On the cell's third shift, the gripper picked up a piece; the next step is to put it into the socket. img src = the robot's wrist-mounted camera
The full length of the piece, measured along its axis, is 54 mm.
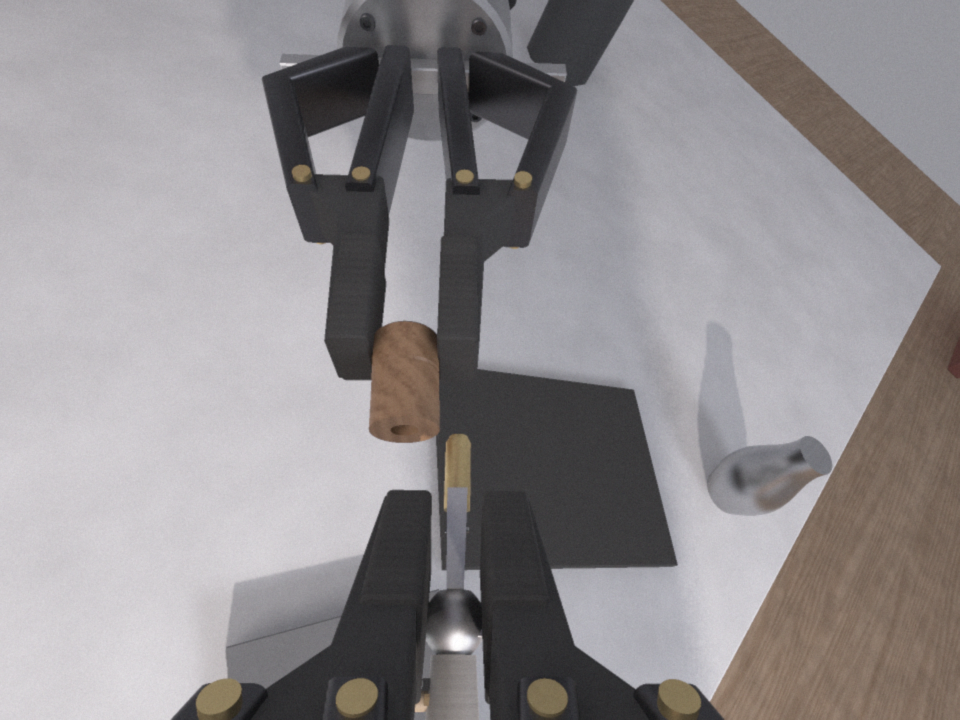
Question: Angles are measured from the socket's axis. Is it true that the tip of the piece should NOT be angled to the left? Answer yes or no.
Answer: no

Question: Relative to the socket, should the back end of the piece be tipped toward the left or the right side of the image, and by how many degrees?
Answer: Toward the right side, 3 degrees

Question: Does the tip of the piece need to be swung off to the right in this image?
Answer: No.

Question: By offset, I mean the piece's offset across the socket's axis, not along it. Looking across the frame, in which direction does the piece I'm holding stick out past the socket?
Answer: To the right.
